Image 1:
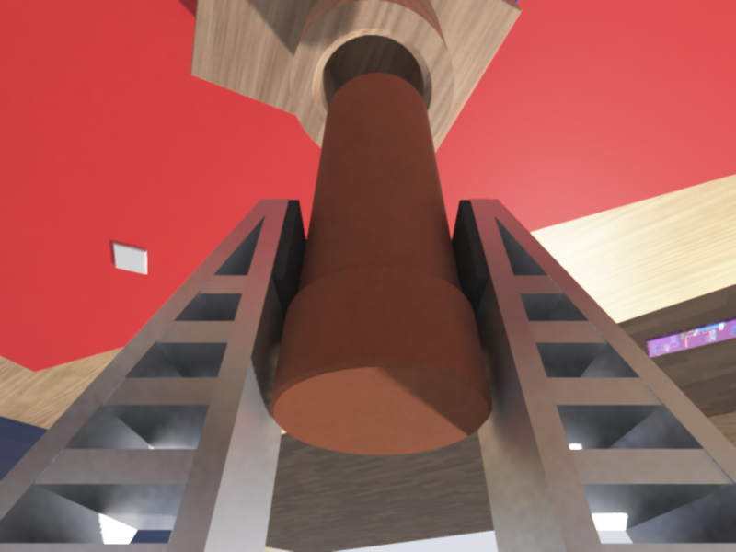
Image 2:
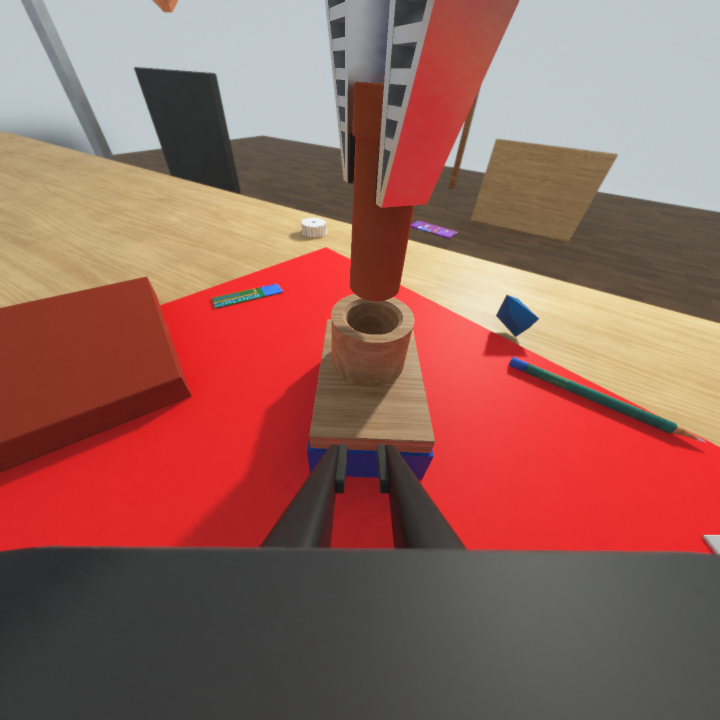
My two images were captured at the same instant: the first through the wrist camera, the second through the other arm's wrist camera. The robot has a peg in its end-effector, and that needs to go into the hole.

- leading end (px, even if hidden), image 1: (377, 121)
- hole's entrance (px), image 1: (372, 95)
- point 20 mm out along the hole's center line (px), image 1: (371, 133)
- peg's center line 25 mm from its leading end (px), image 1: (378, 182)
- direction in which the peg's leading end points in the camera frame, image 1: [0.00, -0.74, 0.67]
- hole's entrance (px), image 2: (372, 315)
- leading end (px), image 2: (374, 289)
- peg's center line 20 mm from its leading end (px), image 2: (378, 250)
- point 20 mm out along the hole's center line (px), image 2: (376, 280)
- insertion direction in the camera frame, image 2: [-0.05, 0.72, 0.69]
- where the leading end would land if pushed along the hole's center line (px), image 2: (371, 313)
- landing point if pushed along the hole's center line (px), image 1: (376, 94)
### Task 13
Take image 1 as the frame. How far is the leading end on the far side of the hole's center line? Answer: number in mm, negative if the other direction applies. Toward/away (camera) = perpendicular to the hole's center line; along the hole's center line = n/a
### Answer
-0.1
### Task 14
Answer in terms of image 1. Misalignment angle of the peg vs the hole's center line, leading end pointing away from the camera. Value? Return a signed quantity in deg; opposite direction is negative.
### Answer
-0.1
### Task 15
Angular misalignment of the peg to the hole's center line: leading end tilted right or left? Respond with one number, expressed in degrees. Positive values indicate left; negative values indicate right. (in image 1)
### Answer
0.0
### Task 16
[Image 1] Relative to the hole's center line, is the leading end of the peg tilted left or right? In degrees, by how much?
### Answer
0.0°
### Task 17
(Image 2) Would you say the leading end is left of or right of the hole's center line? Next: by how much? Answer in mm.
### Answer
0.7 mm left
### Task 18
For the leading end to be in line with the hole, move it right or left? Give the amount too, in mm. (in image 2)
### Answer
0.7 mm right
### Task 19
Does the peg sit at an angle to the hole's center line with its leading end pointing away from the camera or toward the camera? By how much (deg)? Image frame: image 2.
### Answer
0.0°
